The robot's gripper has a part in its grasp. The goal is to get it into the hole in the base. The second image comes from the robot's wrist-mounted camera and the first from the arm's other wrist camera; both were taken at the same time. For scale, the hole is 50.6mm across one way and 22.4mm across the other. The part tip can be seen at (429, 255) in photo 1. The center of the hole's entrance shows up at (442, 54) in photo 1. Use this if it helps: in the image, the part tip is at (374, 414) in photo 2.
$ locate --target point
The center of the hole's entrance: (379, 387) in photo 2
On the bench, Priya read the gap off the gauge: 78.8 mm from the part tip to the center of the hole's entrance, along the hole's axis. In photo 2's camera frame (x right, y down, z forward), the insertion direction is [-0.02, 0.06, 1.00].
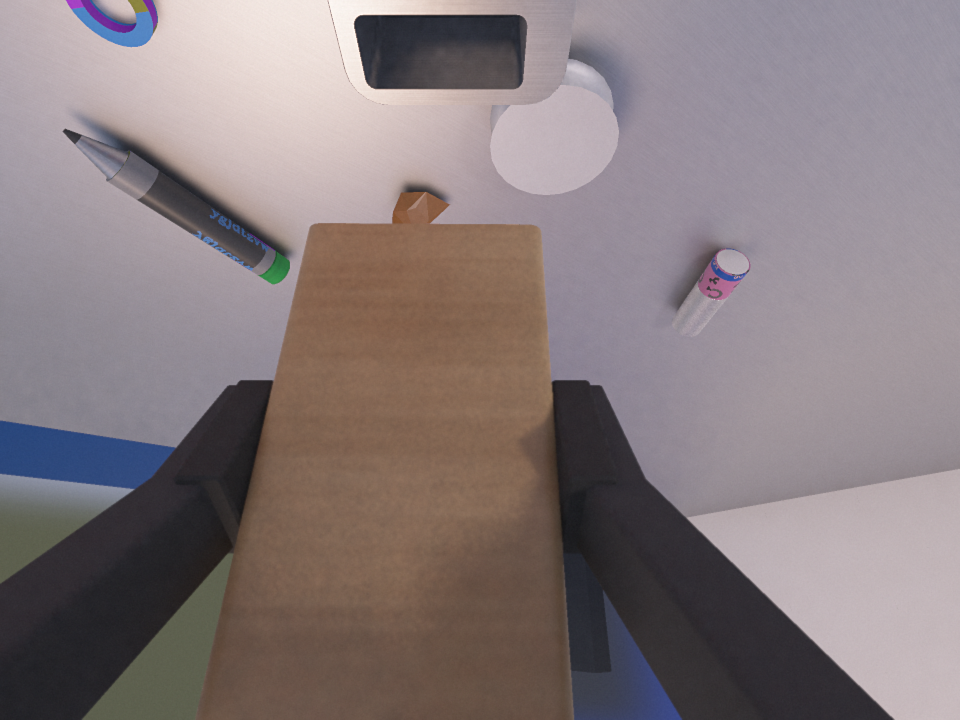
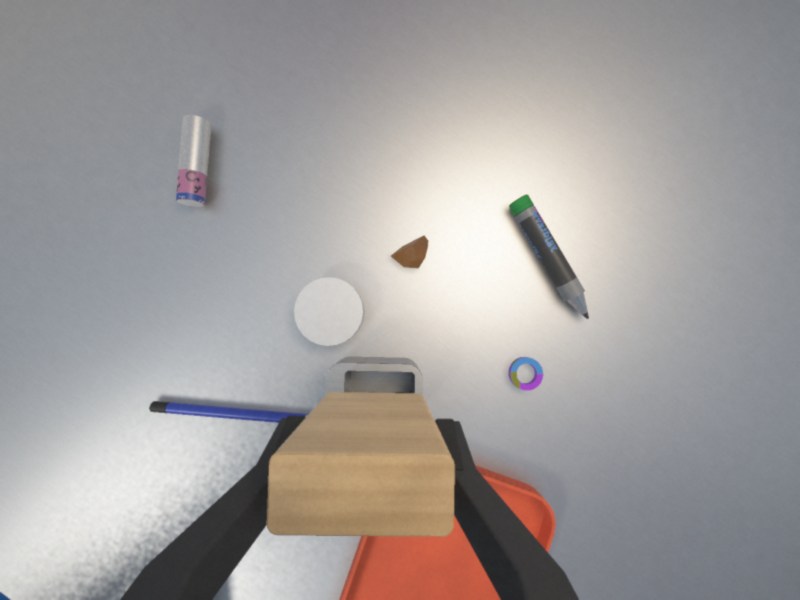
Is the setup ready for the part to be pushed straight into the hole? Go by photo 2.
Yes. It's lined up and straight, so push it straight in.
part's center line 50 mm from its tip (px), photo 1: (412, 471)
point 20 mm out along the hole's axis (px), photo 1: (439, 95)
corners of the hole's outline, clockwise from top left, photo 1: (351, 14), (528, 14), (522, 89), (367, 89)
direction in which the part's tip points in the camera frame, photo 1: [0.01, -0.88, 0.47]
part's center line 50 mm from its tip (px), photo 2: (369, 448)
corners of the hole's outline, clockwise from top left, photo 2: (344, 370), (415, 372), (414, 403), (343, 402)
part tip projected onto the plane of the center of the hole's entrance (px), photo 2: (379, 387)
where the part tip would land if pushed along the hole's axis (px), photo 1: (442, 54)
